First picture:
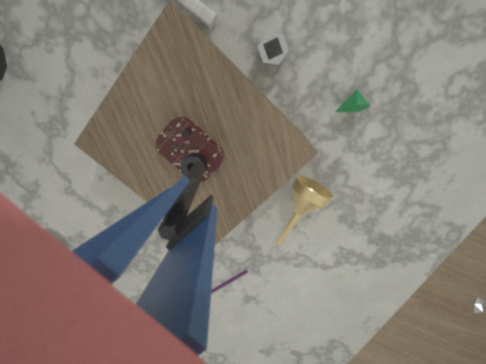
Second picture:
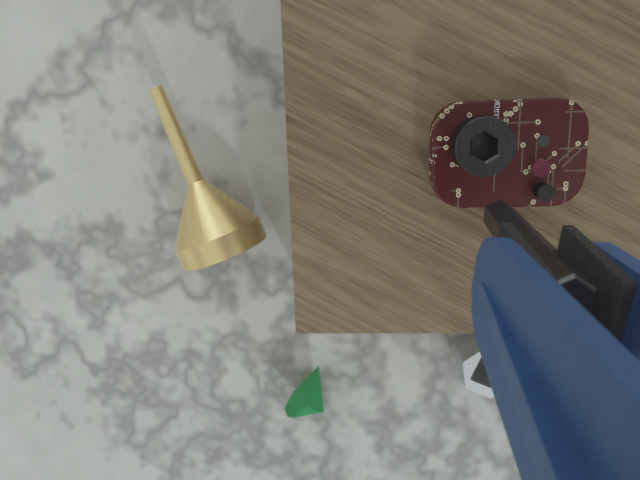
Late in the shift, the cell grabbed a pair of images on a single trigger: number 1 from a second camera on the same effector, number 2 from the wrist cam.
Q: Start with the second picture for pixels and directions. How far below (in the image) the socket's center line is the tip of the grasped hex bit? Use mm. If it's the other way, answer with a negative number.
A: 17

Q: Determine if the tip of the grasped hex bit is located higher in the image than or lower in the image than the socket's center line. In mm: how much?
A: 17 mm lower

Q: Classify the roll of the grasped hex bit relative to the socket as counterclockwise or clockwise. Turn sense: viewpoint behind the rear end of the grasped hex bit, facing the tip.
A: Clockwise

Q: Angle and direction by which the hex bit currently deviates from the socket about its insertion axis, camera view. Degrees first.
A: 4° clockwise
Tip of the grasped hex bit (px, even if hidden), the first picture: (199, 167)
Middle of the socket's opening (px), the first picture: (192, 168)
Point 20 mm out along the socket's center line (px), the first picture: (184, 178)
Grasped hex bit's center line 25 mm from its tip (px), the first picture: (191, 183)
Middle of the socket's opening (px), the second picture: (485, 147)
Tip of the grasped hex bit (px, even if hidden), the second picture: (497, 214)
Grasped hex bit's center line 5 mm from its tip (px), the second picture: (500, 218)
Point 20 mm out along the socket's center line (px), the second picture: (500, 152)
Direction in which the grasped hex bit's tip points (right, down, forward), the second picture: [0.15, -0.24, 0.96]
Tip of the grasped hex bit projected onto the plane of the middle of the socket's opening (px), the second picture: (477, 198)
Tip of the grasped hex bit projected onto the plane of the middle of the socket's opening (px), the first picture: (207, 155)
